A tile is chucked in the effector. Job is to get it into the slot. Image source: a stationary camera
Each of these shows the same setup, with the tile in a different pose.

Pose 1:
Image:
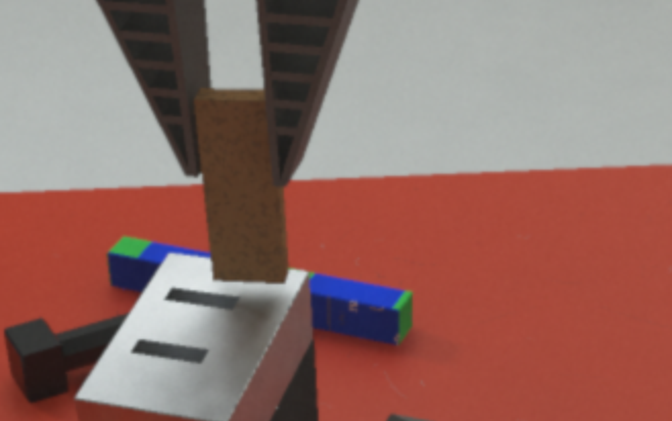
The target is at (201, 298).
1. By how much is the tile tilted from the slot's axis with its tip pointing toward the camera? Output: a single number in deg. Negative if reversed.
+1

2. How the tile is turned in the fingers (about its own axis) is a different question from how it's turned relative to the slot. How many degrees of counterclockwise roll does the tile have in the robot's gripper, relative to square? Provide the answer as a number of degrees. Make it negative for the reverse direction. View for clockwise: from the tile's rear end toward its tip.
+8

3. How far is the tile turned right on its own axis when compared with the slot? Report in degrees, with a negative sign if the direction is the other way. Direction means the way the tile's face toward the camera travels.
+8

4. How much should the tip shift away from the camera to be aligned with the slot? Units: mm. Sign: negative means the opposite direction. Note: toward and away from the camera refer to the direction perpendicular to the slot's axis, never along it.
-2

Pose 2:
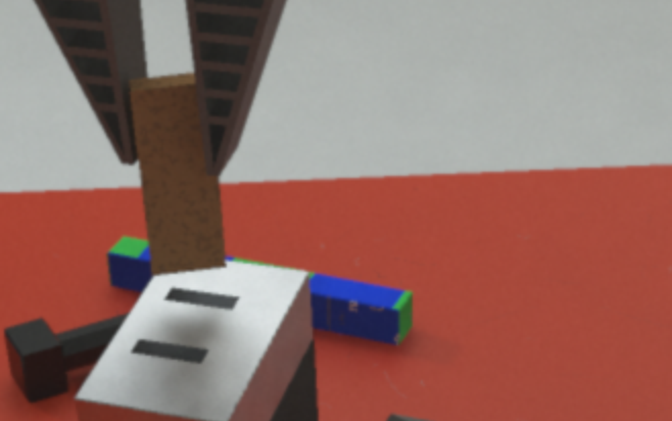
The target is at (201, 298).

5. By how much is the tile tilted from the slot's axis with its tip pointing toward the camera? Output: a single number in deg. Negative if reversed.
0

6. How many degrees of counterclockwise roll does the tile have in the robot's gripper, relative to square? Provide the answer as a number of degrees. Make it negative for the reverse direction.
+26

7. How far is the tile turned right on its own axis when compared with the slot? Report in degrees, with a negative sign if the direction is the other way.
+26

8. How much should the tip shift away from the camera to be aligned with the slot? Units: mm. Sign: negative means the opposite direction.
+1

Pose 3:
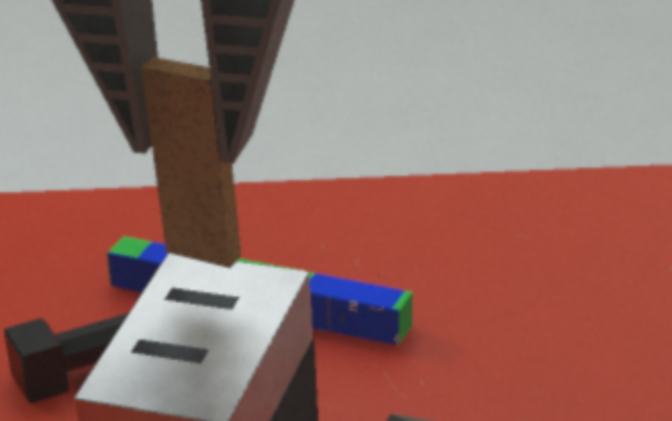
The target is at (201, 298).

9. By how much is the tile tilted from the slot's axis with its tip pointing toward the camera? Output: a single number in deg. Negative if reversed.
0

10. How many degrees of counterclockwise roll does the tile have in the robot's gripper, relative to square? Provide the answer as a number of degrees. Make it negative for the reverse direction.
-10

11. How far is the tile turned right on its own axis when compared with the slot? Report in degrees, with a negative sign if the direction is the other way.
-10

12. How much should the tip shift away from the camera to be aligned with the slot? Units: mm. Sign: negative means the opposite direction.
0

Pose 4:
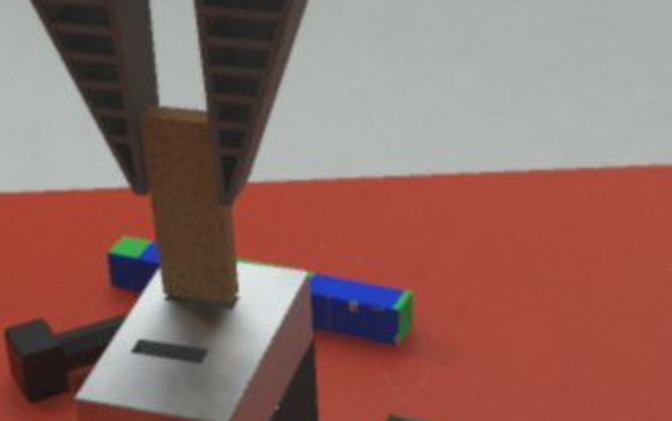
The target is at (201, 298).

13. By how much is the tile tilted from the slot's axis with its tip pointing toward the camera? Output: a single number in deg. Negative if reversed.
0

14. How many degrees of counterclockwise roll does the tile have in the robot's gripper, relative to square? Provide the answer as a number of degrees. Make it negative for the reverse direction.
0

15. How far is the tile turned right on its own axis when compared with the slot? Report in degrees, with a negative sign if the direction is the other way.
0

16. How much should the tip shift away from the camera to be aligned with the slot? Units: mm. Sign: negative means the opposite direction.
0

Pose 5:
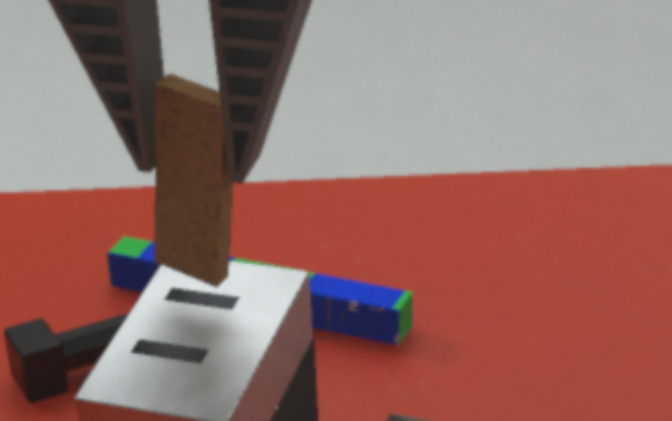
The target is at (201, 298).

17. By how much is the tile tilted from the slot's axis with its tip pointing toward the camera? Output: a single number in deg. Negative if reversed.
-3

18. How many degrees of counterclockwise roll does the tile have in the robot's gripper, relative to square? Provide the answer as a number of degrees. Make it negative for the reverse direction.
-12

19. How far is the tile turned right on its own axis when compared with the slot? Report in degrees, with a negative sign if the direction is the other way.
-12

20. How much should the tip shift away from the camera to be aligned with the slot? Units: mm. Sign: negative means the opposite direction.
+1

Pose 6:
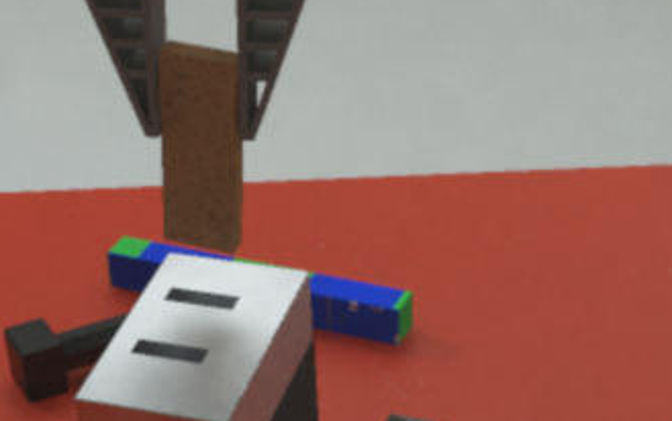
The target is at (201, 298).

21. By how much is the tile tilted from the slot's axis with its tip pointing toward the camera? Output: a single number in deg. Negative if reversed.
-1

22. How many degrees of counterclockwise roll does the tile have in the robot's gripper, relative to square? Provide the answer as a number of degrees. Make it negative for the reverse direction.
-12

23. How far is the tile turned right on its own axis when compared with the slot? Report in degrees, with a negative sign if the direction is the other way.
-1

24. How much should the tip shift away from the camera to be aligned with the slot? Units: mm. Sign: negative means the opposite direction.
0

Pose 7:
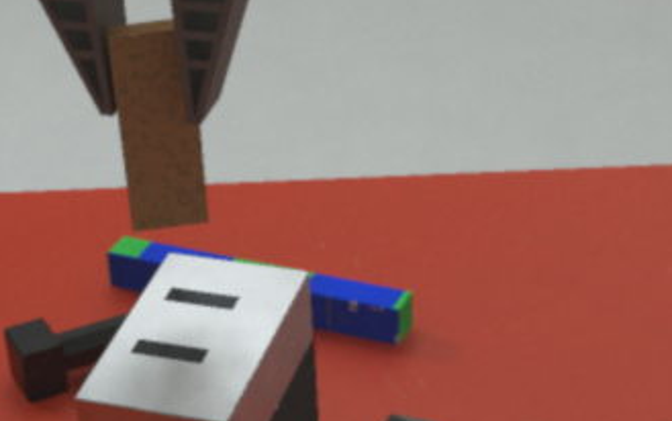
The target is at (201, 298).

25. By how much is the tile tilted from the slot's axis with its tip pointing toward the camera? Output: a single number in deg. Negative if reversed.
0

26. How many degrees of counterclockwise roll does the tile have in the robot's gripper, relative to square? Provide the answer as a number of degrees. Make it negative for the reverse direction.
+26

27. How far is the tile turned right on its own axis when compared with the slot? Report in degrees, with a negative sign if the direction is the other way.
+26

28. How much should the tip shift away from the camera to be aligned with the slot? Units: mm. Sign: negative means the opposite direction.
+2

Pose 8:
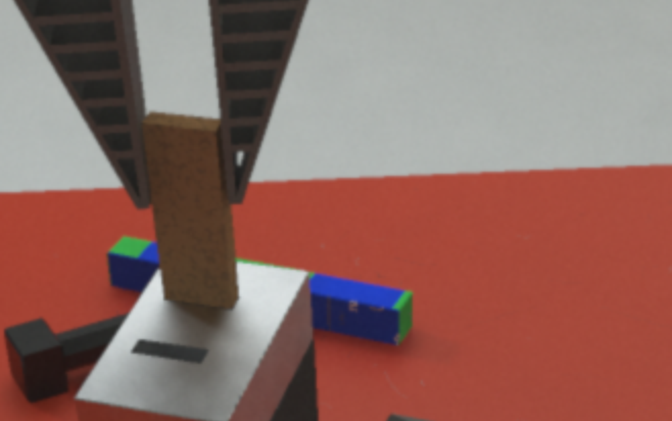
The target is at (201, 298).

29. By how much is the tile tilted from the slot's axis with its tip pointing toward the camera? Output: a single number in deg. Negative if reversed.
0

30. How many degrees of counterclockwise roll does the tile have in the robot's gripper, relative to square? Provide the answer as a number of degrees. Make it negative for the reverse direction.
-17

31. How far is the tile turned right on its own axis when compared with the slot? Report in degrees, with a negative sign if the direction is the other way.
0

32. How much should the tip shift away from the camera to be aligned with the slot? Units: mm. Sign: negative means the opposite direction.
0
